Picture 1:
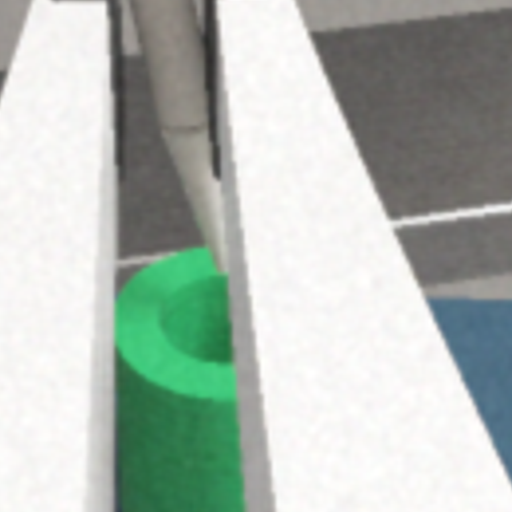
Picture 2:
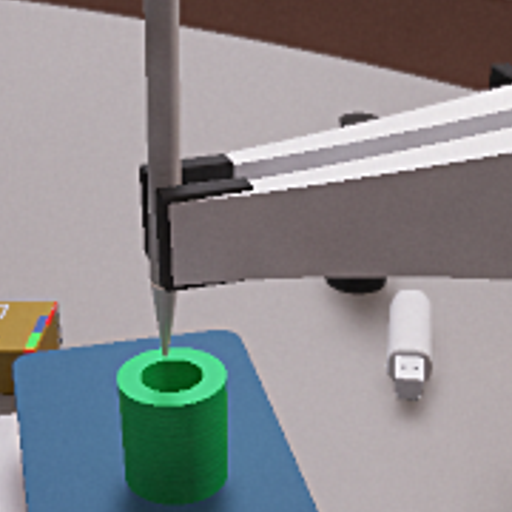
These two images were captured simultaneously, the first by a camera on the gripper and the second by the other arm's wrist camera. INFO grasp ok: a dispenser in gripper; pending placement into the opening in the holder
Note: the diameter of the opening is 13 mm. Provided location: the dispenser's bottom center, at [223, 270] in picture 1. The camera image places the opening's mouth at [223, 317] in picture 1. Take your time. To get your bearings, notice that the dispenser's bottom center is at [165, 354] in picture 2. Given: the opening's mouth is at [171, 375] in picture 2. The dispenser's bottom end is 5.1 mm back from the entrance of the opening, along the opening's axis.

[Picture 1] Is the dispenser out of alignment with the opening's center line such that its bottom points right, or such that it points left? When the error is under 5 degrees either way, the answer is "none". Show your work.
Bottom at [223, 270]
20 mm back along its center line: [185, 104]
If it were straight, that would be at [221, 100]
The difference has a component of 35.9 px left
At about 10.74 px/mm, that's 35.9 / 10.74 = 3.3 mm
Its back end leans asin(3.3 / 20) = 9° that way, so its bottom points right
So: right
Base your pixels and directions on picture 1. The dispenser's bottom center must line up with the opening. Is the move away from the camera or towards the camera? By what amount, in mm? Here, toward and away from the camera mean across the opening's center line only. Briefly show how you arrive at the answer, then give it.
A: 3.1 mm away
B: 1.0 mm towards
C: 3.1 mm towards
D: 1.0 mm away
Picture 1: bottom at [223, 270], opening at [223, 317]
Picture 2: bottom at [165, 354], opening at [171, 375]
Let g be the gap along the axis, d the offset away from picture 1's camera, and s the offset to the right in picture 1
s ≈ 0.0 mm
In picture 1 it looks 4.6 mm out along the axis: 0.75 g + 0.66 d = 4.6
In picture 2 it looks -1.0 mm across the axis (right is positive): -0.99 d - 0.17 s = -1.0
Solving: g = 5.2 mm, d = 1.0 mm
So: B
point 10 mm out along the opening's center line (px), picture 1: [223, 237]
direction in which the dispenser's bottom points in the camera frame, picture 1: [0.19, 0.87, 0.45]
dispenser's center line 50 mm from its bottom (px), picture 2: [163, 137]
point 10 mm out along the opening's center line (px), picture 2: [169, 333]
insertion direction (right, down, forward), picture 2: [0.06, 0.80, 0.60]
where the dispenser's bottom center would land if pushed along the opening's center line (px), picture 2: [166, 376]
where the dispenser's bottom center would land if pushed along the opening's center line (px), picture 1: [223, 310]
